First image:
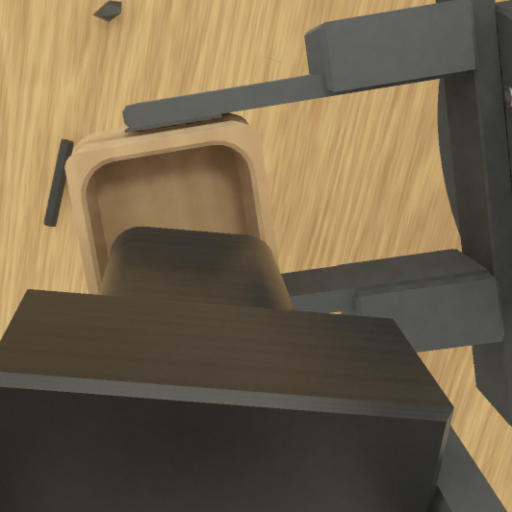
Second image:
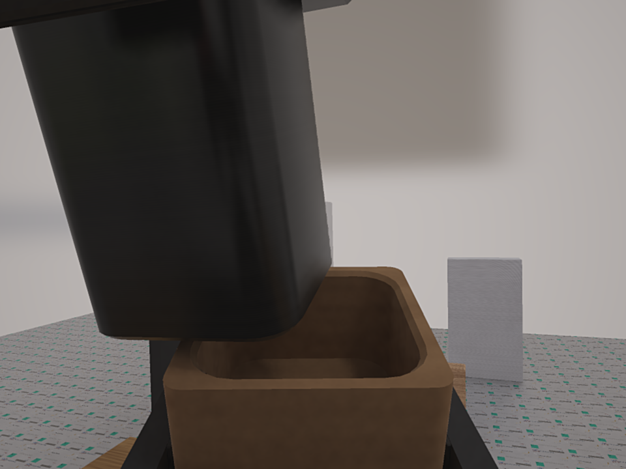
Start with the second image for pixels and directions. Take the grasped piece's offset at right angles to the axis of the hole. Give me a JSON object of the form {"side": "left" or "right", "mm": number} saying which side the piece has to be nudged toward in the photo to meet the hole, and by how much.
{"side": "right", "mm": 14.1}
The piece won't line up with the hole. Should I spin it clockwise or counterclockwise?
Spin it 14° counterclockwise.
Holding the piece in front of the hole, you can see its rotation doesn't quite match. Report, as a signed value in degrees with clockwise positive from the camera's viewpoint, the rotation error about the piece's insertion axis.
+14 degrees
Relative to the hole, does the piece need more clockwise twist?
No.
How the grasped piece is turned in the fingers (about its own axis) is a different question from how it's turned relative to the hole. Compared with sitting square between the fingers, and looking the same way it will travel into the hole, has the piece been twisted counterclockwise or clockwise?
clockwise
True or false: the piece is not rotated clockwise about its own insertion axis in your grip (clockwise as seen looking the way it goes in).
False
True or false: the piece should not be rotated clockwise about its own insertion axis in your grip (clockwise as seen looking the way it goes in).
True
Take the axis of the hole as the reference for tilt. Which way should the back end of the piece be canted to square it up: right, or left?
It should be canted right.
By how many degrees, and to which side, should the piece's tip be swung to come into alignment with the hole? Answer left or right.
7 degrees, left
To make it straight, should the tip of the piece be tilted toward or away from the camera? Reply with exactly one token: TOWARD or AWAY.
AWAY
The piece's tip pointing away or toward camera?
toward
